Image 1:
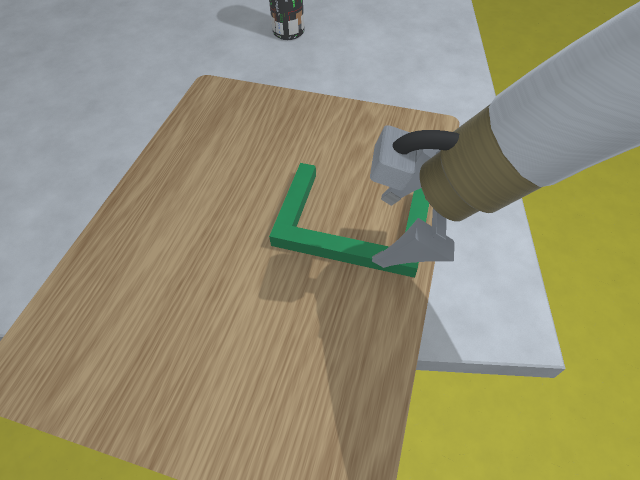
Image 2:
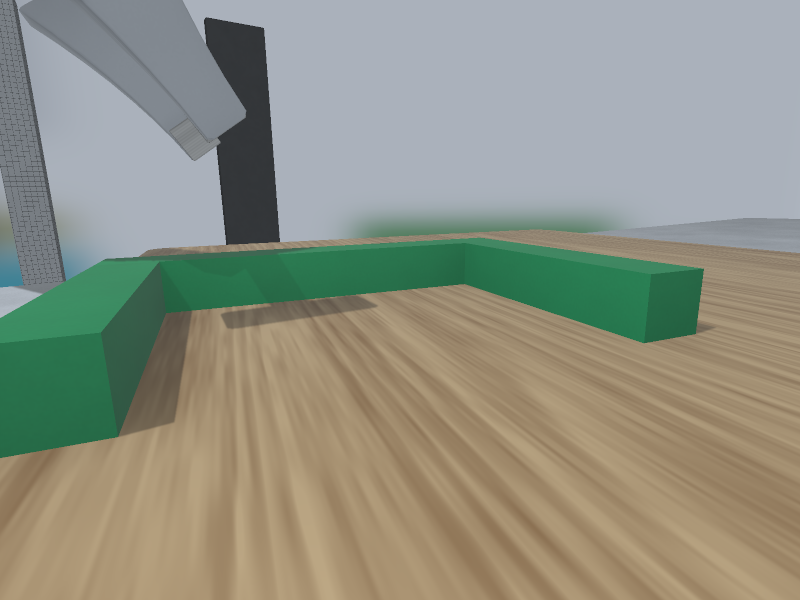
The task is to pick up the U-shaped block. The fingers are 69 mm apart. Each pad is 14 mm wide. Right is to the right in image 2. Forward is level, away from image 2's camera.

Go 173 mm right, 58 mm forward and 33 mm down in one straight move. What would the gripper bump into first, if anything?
Nothing
